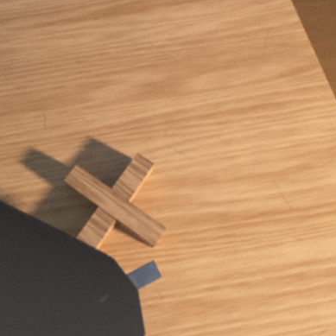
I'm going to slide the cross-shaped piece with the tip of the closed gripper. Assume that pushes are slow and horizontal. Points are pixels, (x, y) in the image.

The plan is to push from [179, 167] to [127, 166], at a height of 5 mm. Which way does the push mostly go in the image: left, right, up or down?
left

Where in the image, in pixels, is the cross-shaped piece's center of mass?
[114, 206]

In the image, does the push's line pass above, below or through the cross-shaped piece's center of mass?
Above it

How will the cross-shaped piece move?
It slides, and turns counterclockwise by about 30° (seen from above).
